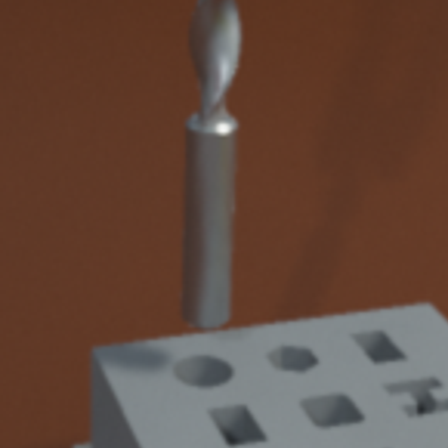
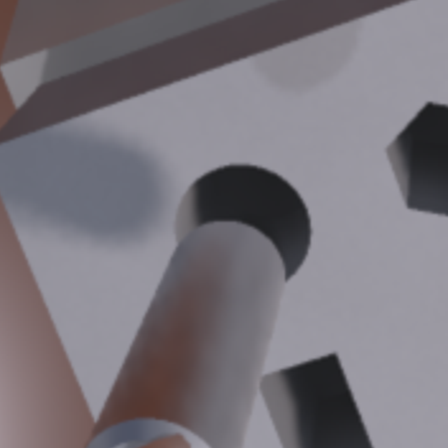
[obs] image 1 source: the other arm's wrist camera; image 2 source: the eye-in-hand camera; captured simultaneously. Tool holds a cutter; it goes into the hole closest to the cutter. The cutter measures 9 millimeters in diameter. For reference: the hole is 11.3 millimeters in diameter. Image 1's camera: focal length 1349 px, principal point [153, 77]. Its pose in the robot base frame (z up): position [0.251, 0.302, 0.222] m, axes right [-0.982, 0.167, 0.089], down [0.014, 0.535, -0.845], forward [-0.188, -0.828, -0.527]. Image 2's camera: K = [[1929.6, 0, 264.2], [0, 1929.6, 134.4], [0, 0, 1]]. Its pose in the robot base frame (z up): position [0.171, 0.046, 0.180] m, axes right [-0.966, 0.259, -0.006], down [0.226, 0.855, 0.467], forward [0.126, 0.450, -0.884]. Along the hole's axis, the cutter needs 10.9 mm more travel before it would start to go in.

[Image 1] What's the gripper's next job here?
It's lined up and straight, so guide it straight in.
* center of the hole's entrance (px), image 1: [203, 371]
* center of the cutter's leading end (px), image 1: [205, 319]
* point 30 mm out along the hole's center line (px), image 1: [208, 224]
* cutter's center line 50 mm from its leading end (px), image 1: [213, 60]
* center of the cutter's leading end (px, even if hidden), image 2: [228, 273]
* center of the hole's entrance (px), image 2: [242, 230]
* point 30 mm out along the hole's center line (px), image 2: [196, 366]
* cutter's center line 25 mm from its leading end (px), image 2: [182, 400]
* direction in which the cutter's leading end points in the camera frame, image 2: [0.10, -0.26, 0.96]
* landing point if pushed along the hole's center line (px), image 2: [242, 230]
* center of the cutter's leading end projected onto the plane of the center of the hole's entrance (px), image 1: [203, 371]
